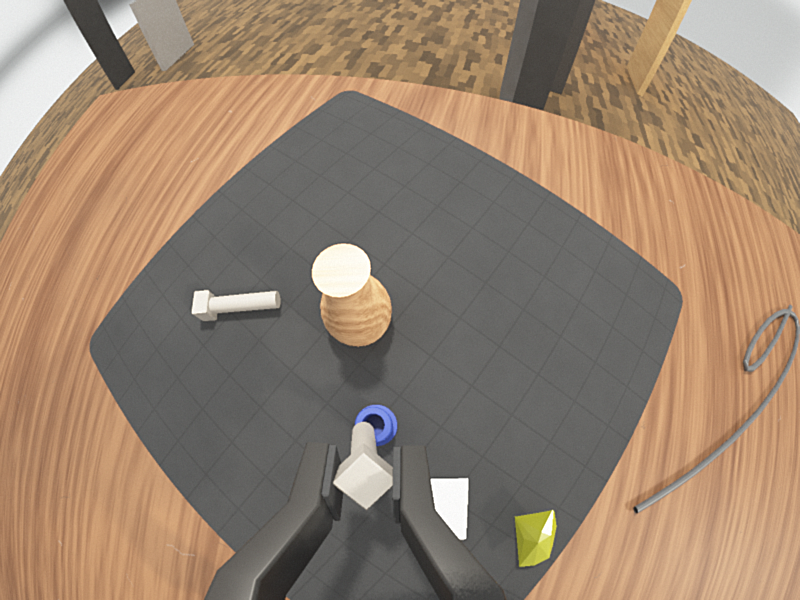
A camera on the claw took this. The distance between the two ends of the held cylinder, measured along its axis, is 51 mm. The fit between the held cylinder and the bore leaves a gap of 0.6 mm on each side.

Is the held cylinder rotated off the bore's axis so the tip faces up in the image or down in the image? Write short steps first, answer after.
Tip at [363, 432]
50 mm back along its center line: [365, 481]
If it were straight, that would be at [342, 432]
The difference has a component of 49.4 px down in the image
At about 3.44 px/mm, that's 49.4 / 3.44 = 14.4 mm
Its rear end leans asin(14.4 / 50) = 17° that way, so its tip points up in the image
So: up

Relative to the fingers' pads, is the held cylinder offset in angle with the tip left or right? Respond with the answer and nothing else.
left

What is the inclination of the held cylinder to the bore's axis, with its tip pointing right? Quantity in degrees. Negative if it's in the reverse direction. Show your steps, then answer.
Tip at [363, 432]
50 mm back along its center line: [365, 481]
If it were straight, that would be at [342, 432]
The difference has a component of 22.0 px right
At about 3.52 px/mm, that's 22.0 / 3.52 = 6.2 mm
Its rear end leans asin(6.2 / 50) = 7° that way, so its tip points left
So: -7

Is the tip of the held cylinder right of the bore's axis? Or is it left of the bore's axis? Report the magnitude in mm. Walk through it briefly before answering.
Tip at [363, 432], bore at [373, 424]
Gap along the axis ≈ 7.4 mm
Pushed straight in, it lands at [365, 432]
Its miss has a component of 7.7 px left
Scale that way ≈ 2.27 px/mm
Offset = 7.7 / 2.27 = 3.4 mm
So: 3.4 mm left

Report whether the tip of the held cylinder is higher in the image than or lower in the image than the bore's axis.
lower

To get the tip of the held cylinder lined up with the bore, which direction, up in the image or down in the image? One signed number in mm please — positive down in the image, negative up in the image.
-3.5

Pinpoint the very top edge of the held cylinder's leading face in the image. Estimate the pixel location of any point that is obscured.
[363, 422]

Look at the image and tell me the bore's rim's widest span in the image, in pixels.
23

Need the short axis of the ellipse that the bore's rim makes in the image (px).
23

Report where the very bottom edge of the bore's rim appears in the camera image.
[373, 436]

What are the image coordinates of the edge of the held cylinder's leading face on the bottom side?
[363, 442]

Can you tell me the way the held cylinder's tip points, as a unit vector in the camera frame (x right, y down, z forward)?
[-0.12, 0.08, 0.99]

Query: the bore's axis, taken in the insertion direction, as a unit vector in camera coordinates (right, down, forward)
[0.00, 0.37, 0.93]

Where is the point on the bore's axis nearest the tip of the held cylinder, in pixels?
[371, 424]

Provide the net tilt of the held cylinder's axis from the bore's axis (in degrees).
18
